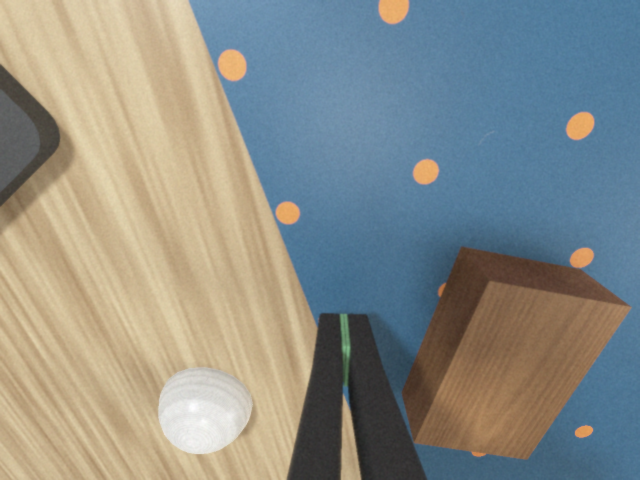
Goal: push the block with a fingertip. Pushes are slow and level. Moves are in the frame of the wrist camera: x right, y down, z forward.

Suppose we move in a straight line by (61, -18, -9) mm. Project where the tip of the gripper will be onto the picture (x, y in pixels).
(507, 289)

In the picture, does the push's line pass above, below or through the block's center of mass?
Above it

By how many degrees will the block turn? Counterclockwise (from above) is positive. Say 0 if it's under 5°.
-30

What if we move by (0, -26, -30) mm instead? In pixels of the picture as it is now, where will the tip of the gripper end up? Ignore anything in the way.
(348, 273)

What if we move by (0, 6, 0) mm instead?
(342, 348)

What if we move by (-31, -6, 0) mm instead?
(264, 317)
